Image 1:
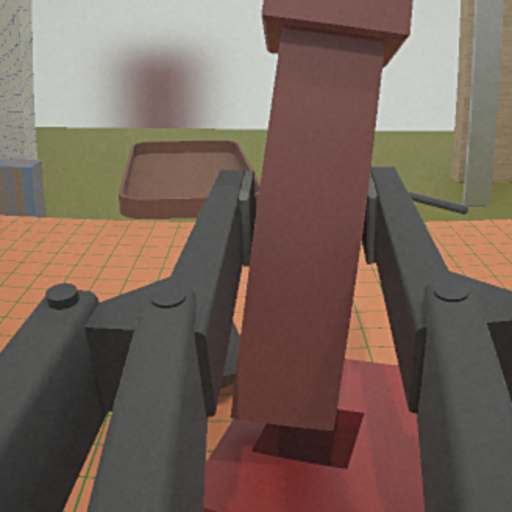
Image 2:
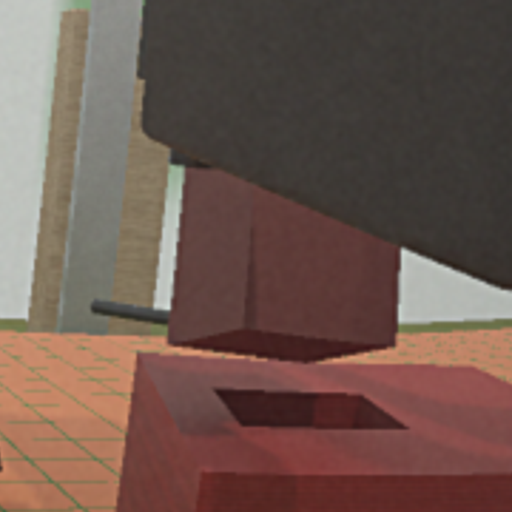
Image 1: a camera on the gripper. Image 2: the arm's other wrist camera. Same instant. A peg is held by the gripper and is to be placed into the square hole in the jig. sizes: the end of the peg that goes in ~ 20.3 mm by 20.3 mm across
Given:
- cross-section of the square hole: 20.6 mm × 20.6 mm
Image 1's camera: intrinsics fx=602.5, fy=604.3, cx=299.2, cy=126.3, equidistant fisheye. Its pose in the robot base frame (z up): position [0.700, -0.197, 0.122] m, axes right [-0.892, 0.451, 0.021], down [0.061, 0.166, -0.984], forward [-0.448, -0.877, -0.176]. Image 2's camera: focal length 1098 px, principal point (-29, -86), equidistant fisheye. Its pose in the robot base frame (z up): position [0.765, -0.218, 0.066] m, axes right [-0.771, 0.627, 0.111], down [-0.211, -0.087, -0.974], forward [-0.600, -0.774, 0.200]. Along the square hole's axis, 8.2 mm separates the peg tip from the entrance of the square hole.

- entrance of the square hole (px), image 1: (310, 432)
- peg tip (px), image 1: (282, 407)
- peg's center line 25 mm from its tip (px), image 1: (298, 294)
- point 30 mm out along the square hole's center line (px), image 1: (314, 315)
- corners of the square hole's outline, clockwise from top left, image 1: (279, 399), (364, 412), (347, 469), (251, 451)
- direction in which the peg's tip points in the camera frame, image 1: [-0.13, 0.99, -0.11]
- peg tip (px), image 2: (277, 347)
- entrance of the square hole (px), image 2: (306, 408)
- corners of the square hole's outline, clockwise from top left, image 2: (211, 387), (360, 393), (411, 430), (241, 426)
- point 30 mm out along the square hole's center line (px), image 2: (334, 169)
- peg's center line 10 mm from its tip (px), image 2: (284, 266)
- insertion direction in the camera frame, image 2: [-0.11, 0.97, -0.20]
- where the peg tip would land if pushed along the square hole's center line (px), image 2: (269, 413)
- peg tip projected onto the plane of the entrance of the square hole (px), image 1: (282, 436)
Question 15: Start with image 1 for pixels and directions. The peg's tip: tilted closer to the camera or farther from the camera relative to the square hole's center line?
closer
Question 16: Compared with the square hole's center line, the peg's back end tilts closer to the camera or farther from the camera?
farther
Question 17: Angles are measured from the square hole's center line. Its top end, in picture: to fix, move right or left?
left
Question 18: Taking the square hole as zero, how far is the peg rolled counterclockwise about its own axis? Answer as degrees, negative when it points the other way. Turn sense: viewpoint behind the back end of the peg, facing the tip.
+15
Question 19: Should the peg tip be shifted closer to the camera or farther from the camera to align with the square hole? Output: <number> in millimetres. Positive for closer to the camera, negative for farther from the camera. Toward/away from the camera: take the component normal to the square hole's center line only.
-2
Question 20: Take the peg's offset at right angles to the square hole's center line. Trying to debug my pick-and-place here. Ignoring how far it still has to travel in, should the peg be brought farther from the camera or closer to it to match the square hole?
Farther
